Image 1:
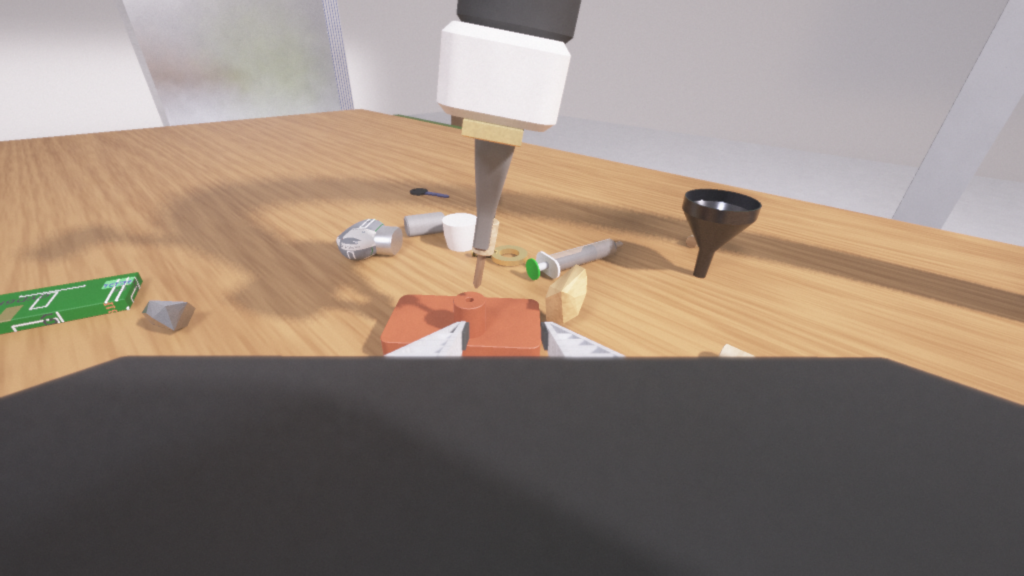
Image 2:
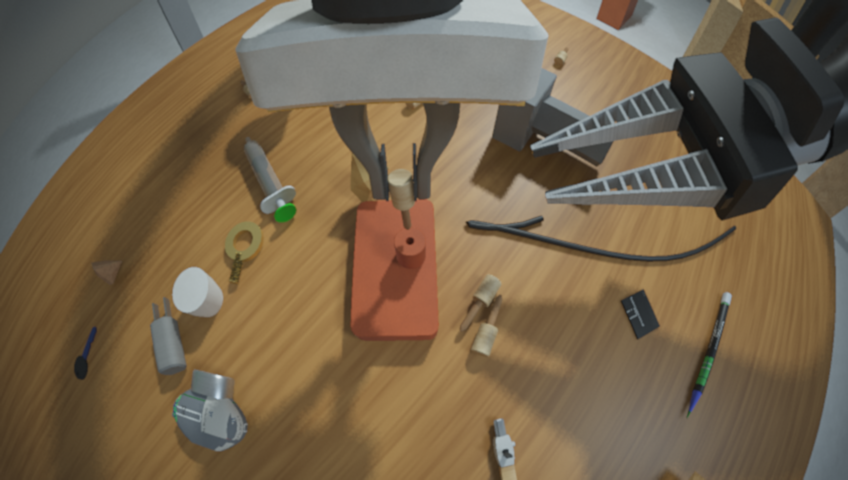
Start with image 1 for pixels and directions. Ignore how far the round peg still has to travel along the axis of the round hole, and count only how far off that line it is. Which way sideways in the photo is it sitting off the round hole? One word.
right
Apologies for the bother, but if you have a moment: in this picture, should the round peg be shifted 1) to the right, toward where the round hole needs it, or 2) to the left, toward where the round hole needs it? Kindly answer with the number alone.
2
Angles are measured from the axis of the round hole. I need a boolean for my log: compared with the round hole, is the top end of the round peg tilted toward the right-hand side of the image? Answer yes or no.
yes
